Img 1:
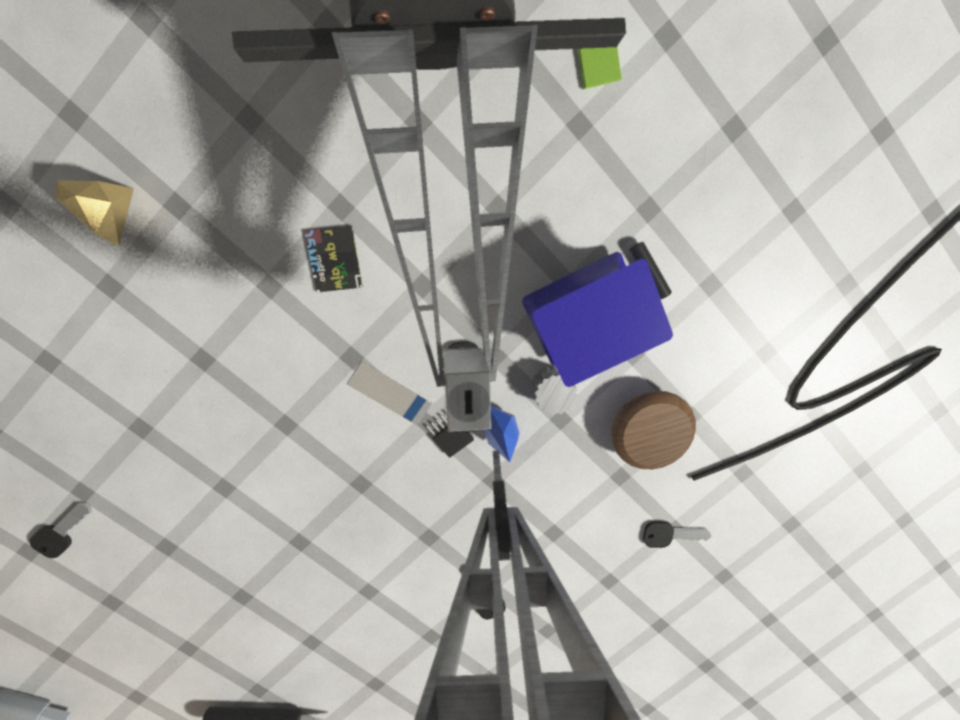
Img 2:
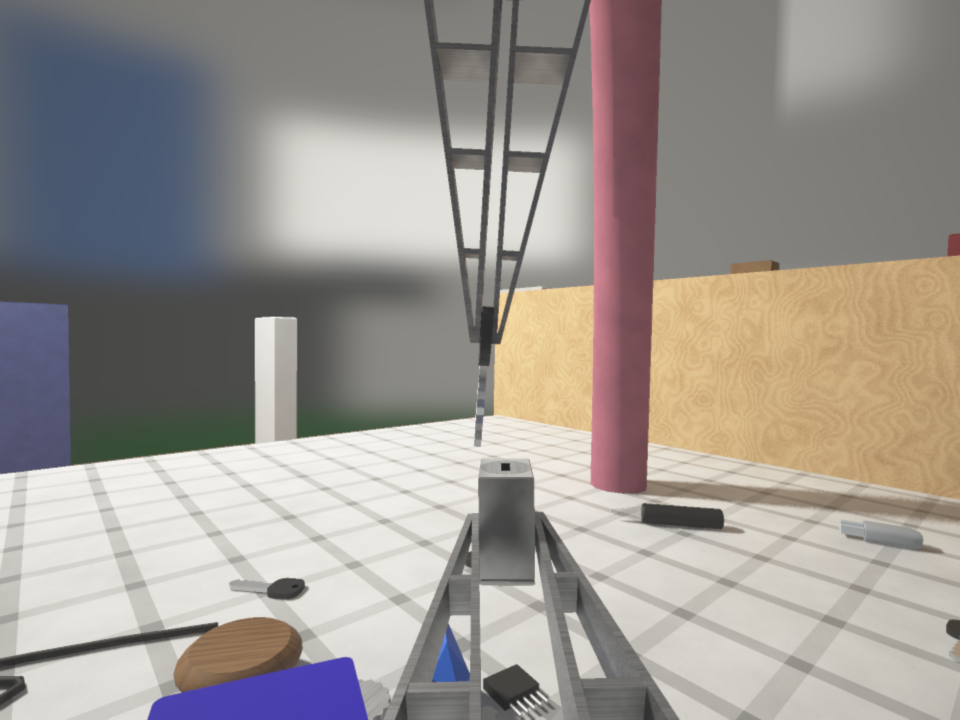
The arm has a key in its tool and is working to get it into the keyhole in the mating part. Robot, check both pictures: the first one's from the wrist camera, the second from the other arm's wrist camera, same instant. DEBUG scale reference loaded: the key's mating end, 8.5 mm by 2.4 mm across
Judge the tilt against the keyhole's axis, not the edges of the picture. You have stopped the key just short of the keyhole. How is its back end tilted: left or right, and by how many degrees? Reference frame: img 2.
Right, 5.1°
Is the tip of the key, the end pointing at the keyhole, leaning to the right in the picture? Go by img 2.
No
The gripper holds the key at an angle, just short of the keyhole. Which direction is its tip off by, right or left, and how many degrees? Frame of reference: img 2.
Left, 5.1 degrees
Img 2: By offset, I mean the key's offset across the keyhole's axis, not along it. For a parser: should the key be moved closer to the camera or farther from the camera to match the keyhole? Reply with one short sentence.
It should be moved closer to the camera.
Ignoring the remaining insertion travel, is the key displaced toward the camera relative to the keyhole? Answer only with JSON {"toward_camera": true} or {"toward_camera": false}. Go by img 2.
{"toward_camera": false}
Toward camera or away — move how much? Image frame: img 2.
20.5 mm toward the camera.
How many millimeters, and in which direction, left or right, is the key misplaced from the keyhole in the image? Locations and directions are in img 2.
8.5 mm, left
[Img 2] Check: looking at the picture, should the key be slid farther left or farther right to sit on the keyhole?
Farther right
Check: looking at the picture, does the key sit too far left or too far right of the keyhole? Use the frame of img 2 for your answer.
Too far left
